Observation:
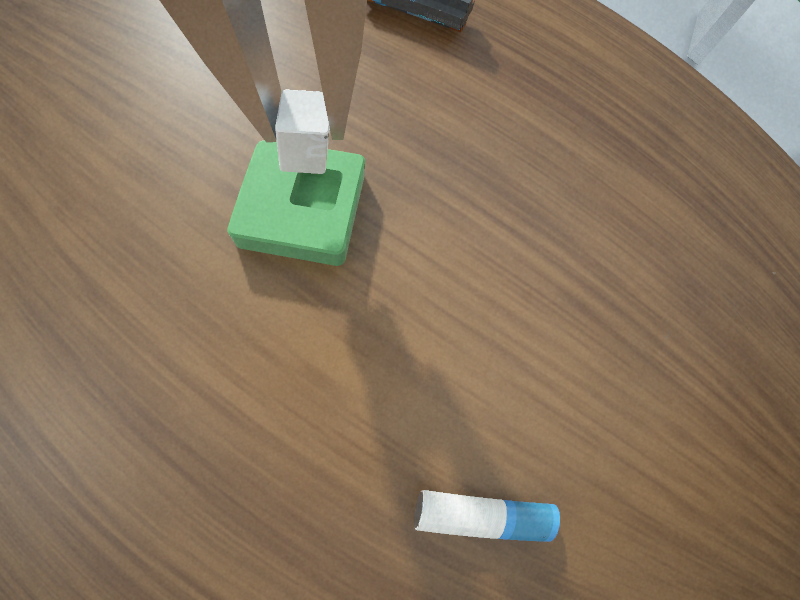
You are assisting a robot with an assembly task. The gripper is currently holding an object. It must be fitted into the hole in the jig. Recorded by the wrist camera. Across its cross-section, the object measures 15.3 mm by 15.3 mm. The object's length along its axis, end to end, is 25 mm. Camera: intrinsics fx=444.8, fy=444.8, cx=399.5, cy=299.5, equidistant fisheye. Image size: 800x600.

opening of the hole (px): (316, 187)
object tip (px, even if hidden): (304, 153)
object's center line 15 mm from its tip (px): (304, 129)
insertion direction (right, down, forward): [-0.10, 0.26, 0.96]
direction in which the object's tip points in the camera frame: [-0.19, 0.19, 0.96]
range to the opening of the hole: 16.7 cm
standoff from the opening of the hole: 20 mm
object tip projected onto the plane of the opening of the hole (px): (309, 182)
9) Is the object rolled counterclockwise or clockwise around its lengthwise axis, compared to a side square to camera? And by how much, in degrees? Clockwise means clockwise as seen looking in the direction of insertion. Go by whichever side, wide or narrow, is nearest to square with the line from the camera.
clockwise, 6°
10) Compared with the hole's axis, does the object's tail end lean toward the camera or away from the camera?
toward
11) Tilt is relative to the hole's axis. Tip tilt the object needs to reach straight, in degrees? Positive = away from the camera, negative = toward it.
-5°
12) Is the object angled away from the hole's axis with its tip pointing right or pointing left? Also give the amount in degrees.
left, 4°
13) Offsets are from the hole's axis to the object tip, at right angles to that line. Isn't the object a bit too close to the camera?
No
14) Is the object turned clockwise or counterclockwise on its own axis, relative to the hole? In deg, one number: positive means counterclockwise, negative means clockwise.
9
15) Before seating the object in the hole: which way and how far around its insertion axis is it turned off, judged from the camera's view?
counterclockwise 9°
